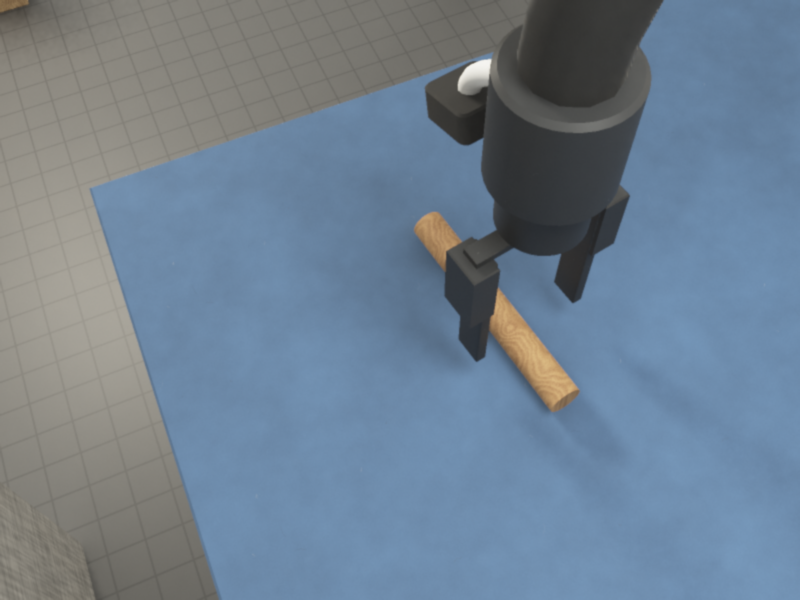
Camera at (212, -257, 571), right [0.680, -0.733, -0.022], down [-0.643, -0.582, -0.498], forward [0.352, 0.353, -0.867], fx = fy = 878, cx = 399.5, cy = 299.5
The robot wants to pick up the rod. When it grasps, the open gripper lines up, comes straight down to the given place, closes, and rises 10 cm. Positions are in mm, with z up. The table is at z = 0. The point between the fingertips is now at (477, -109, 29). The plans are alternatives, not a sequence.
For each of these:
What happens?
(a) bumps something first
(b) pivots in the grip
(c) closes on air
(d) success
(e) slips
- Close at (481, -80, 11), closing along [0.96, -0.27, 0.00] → d
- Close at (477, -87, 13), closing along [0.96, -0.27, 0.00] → d
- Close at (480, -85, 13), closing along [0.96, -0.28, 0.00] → d
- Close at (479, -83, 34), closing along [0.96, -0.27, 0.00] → c
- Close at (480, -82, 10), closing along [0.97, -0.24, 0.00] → d
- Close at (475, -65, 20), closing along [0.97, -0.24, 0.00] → e
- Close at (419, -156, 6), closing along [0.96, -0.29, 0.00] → a
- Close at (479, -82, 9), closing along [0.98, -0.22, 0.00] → d
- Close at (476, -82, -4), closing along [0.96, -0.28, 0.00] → a
